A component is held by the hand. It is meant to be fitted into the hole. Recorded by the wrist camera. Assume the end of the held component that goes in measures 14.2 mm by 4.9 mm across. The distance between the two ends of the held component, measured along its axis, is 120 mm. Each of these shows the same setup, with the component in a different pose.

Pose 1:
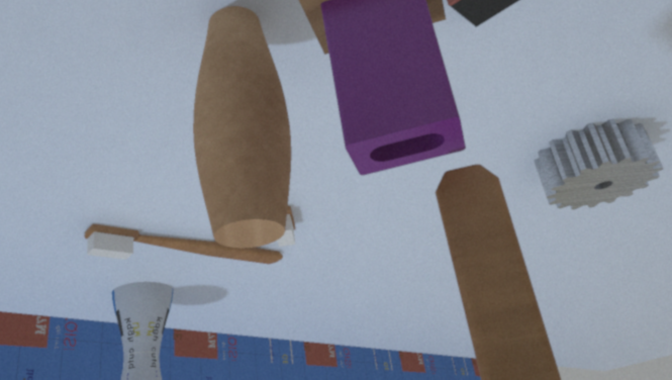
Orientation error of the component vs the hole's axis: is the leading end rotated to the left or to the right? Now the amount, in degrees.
0 deg
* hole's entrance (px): [406, 147]
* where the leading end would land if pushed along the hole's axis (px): [457, 152]
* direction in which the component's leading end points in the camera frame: [-0.13, -0.85, 0.51]
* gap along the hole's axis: 4.5 mm

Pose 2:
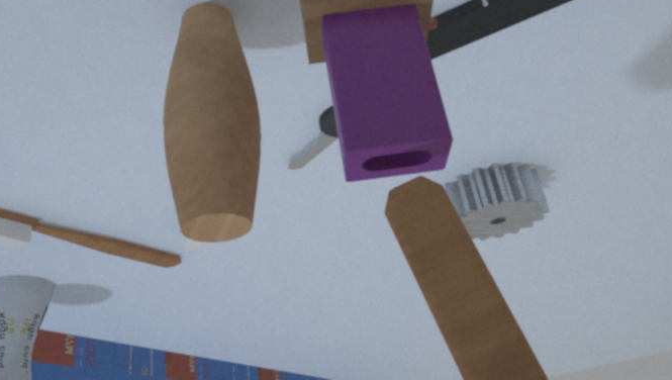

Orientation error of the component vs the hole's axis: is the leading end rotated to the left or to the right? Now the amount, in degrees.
13 deg left
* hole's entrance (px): [397, 161]
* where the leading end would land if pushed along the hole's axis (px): [398, 151]
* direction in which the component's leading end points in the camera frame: [-0.35, -0.79, 0.50]
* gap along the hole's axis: 8.8 mm

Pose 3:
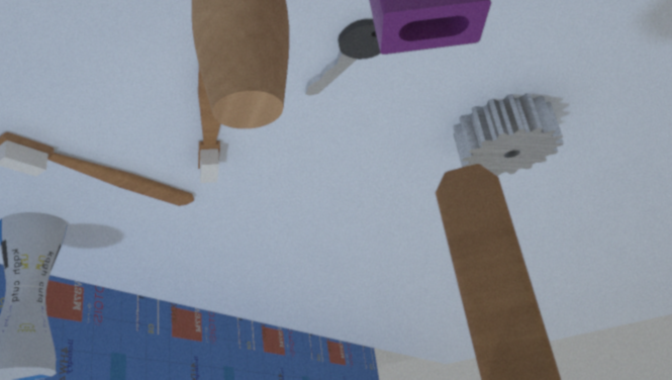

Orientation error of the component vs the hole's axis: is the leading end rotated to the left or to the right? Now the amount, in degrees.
0 deg
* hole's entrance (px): [433, 28]
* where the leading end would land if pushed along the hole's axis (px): [431, 53]
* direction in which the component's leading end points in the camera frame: [-0.13, -0.85, 0.51]
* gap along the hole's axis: 32.8 mm

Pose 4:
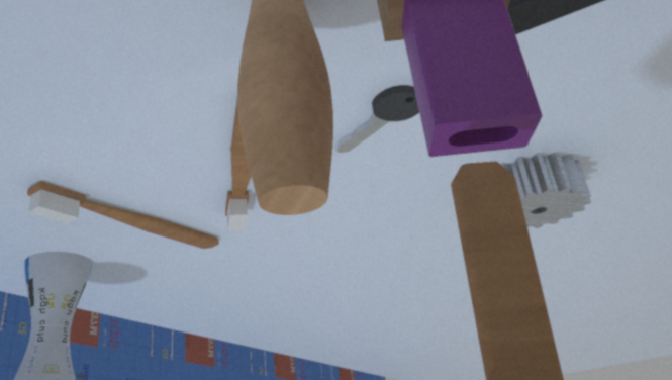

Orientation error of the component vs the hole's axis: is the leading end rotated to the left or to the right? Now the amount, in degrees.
2 deg right
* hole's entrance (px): [483, 136]
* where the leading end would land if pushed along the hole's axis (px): [469, 124]
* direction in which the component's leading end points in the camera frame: [-0.06, -0.87, 0.49]
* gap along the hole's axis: 10.6 mm

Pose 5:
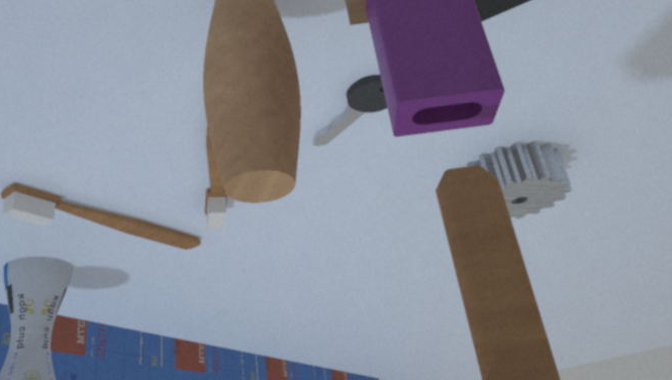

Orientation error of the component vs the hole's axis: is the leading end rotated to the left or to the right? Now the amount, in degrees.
0 deg
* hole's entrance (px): [447, 113]
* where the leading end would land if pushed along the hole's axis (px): [447, 113]
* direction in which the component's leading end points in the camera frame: [-0.13, -0.85, 0.51]
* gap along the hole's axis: 15.2 mm

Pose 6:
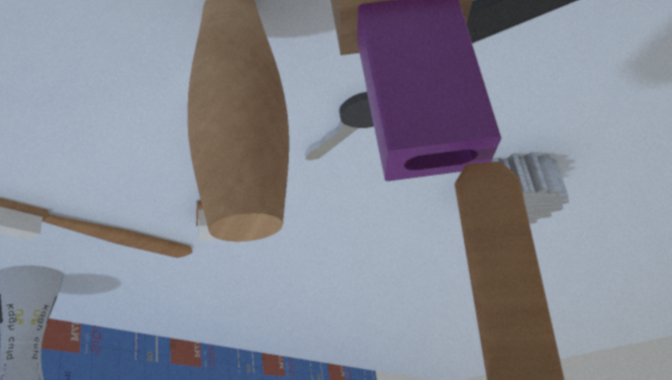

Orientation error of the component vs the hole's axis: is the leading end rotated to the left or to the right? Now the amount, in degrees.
4 deg right
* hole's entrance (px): [440, 160]
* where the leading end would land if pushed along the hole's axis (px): [480, 153]
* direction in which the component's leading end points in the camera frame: [-0.04, -0.87, 0.49]
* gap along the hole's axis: 3.0 mm

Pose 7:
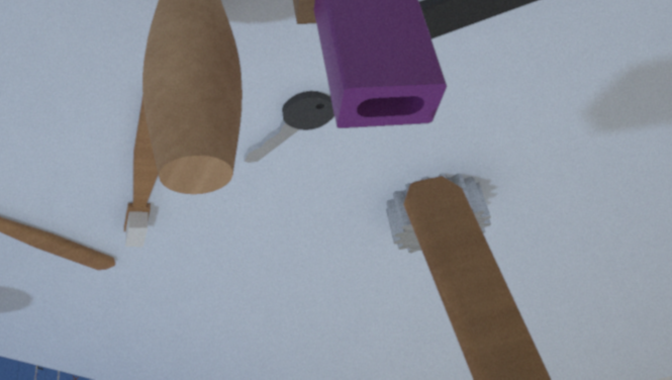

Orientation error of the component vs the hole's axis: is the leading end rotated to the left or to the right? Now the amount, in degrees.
7 deg left
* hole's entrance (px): [390, 106]
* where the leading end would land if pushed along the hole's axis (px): [406, 110]
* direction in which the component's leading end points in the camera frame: [-0.27, -0.80, 0.54]
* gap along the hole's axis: 20.5 mm

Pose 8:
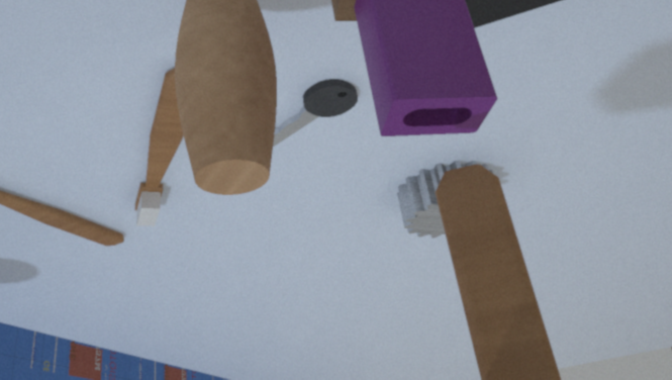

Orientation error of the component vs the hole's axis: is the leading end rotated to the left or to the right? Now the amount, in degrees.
0 deg
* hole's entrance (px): [437, 117]
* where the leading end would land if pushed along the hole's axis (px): [447, 116]
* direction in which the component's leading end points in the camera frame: [-0.13, -0.85, 0.51]
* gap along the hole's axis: 14.4 mm
